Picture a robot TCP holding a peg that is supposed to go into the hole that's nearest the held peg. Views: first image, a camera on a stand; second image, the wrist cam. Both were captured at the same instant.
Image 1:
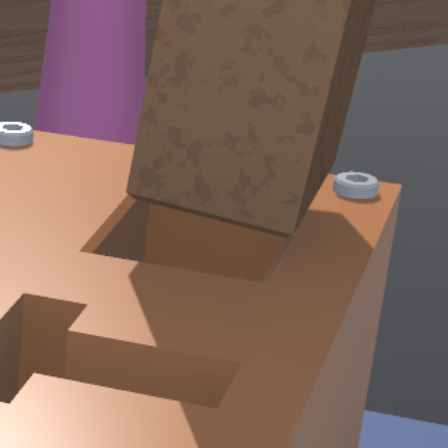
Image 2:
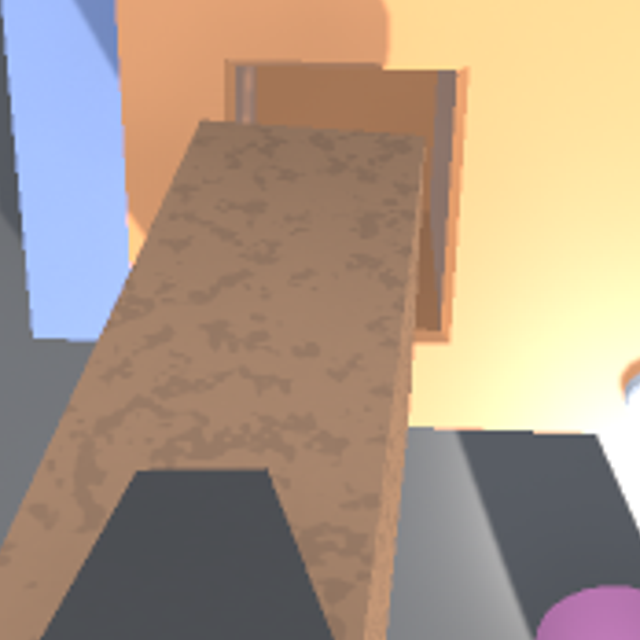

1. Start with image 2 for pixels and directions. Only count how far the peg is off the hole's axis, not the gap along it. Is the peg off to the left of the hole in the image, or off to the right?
It's off to the left.
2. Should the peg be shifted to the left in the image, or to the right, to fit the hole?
It should be shifted to the right.
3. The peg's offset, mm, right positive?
-2.8 mm
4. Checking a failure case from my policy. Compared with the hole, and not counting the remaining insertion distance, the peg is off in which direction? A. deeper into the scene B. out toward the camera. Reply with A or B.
A
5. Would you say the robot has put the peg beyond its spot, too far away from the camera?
Yes
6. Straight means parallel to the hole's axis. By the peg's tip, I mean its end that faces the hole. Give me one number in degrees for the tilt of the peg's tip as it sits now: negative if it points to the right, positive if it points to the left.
-6°
